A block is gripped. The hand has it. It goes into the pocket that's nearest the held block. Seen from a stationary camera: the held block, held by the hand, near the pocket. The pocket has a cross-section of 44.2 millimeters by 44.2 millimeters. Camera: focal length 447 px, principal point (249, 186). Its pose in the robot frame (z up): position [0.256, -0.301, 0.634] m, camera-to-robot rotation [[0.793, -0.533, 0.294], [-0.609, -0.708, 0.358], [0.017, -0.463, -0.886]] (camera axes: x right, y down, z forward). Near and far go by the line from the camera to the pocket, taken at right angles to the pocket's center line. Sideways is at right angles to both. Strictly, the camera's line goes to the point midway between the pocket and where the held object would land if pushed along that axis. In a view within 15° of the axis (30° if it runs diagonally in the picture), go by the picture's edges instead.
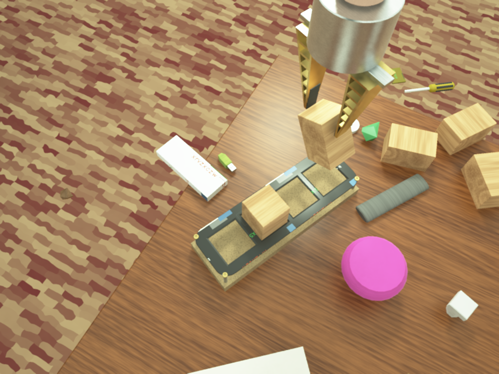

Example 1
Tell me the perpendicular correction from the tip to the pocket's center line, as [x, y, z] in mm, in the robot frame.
[1.9, 1.2, 0.0]
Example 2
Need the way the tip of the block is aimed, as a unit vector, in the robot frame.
[-0.01, -0.48, -0.87]
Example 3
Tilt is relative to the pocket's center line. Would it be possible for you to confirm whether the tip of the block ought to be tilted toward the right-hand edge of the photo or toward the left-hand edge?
It ought to be tilted toward the left-hand edge.
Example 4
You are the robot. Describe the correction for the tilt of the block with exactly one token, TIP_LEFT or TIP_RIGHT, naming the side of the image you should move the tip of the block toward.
TIP_LEFT
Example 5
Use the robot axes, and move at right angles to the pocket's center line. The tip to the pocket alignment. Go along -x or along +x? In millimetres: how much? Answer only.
1.9 mm +x
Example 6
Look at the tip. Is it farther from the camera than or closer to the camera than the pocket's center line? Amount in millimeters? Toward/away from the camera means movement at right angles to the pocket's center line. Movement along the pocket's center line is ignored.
2.3 mm closer
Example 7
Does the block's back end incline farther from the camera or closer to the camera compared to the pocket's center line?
farther
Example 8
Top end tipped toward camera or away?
away
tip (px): (331, 156)
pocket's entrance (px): (324, 175)
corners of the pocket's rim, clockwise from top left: (302, 172), (325, 156), (347, 178), (323, 195)
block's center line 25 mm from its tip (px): (328, 140)
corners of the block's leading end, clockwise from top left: (308, 159), (331, 143), (354, 153), (330, 170)
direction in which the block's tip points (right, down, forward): [0.27, 0.75, 0.60]
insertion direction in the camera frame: [-0.02, 0.46, 0.89]
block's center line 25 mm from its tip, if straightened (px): (335, 145)
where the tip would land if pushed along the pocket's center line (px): (324, 177)
